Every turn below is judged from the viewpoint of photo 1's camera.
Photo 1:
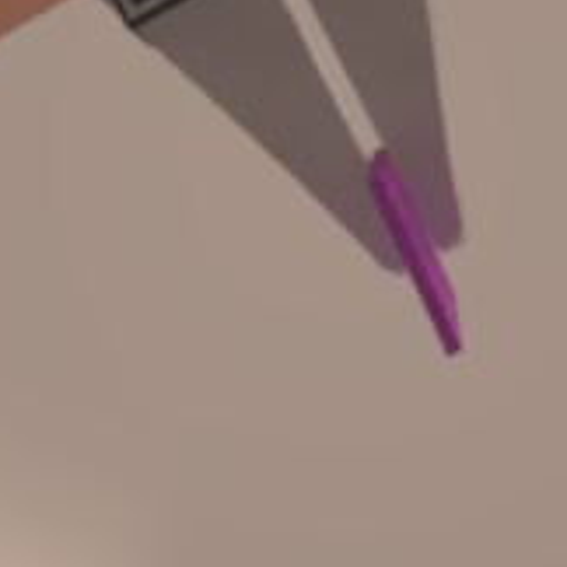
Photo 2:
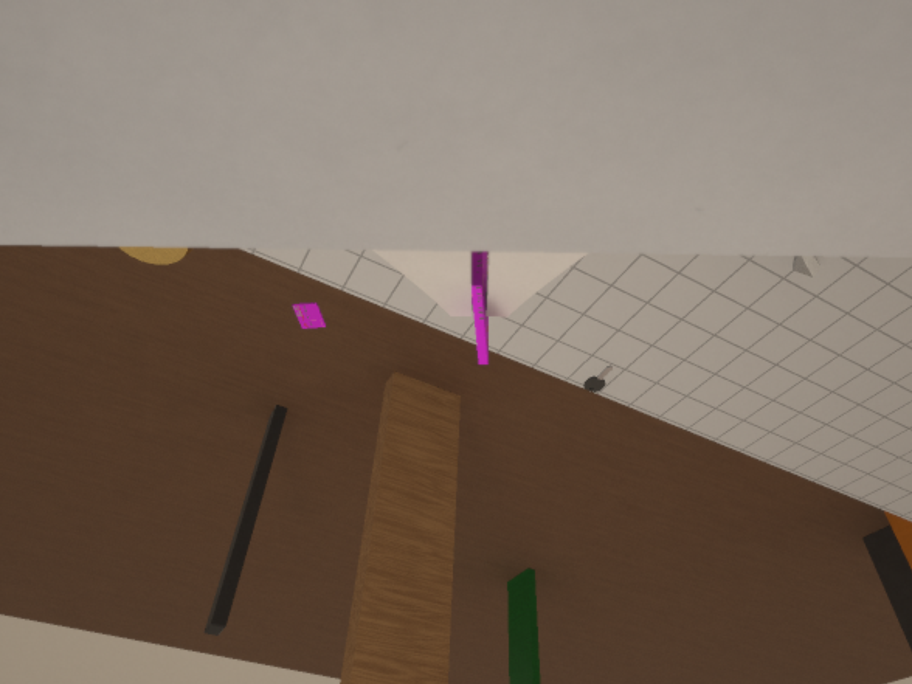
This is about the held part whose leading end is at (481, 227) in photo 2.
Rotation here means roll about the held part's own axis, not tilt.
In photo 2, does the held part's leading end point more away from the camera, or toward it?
Away
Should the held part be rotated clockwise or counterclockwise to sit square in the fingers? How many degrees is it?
4° counterclockwise
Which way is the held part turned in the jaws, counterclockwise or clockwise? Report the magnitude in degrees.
4° clockwise
